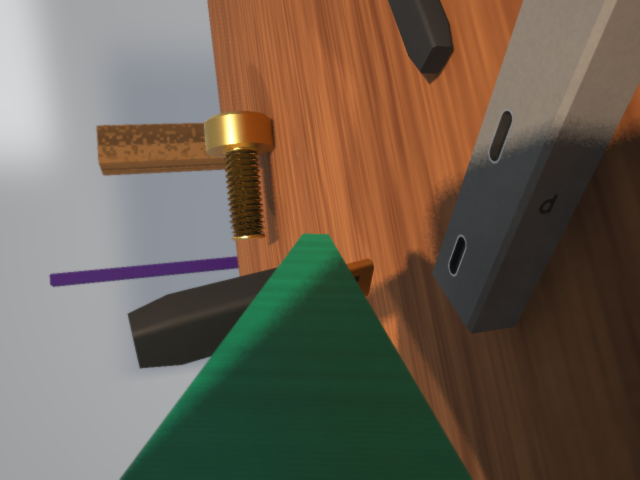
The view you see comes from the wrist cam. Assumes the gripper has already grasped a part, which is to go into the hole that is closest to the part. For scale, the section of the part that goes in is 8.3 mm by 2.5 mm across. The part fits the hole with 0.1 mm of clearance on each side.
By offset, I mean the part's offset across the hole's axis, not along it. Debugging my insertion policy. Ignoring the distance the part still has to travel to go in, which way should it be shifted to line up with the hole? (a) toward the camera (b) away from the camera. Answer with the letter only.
b
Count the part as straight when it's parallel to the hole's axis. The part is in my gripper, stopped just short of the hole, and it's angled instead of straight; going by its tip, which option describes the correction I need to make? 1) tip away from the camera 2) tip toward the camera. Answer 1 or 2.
2
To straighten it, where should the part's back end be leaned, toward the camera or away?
It should be leaned away from the camera.
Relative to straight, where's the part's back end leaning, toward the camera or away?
It's leaning toward the camera.
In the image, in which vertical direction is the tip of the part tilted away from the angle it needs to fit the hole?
Up
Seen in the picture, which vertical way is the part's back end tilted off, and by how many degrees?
Down, 8°
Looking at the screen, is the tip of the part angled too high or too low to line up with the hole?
Too high
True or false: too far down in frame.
True
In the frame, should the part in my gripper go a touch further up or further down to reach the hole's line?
up
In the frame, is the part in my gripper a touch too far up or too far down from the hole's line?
down
